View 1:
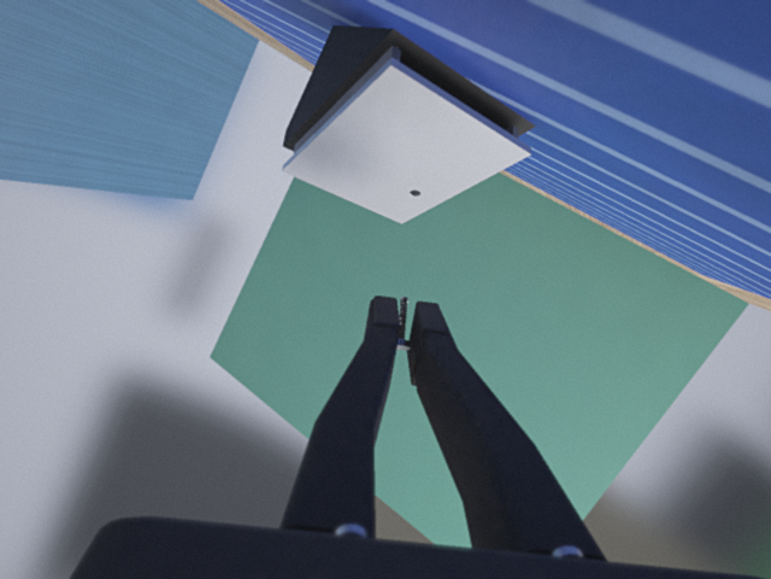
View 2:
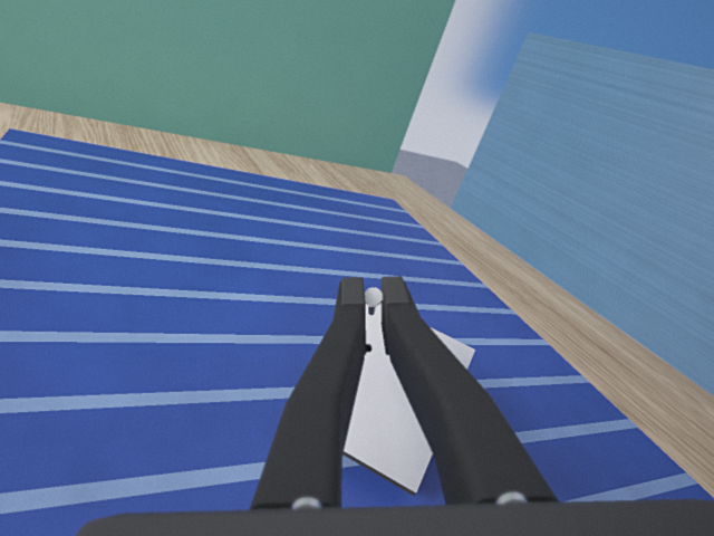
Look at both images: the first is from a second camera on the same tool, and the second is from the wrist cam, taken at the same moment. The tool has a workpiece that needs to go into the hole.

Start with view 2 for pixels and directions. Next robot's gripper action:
Shift the workpiece 3.9 mm toward the bottom of the picture. Then guide it straight in.
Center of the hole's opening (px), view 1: (415,193)
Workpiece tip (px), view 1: (404,297)
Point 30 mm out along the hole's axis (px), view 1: (409,261)
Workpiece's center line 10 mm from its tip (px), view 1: (402,323)
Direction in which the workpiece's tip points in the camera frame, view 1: [0.10, -0.92, 0.38]
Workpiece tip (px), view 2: (371,312)
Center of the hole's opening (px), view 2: (368,347)
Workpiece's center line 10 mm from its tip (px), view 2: (372,304)
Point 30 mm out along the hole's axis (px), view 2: (370,330)
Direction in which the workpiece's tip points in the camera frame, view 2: [0.01, 0.45, 0.89]
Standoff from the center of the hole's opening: 43.3 mm
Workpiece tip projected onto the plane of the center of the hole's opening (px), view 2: (368,340)
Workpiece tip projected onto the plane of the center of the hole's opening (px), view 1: (412,198)

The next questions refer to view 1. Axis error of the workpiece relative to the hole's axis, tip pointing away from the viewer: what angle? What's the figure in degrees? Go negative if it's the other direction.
0.0
